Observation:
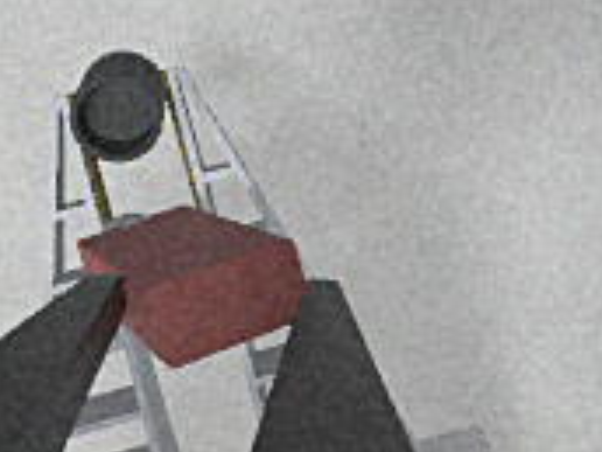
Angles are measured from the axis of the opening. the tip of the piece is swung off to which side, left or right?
left

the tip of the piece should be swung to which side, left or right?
right

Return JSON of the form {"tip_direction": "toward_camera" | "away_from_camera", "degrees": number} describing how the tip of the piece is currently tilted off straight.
{"tip_direction": "away_from_camera", "degrees": 16}

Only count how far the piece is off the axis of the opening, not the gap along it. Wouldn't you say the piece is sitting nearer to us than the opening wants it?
No

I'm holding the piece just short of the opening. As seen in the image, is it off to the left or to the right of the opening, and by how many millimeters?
To the right, 7.8 mm

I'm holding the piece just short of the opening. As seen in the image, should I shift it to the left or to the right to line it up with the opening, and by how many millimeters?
To the left, 7.8 mm

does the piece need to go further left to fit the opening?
yes
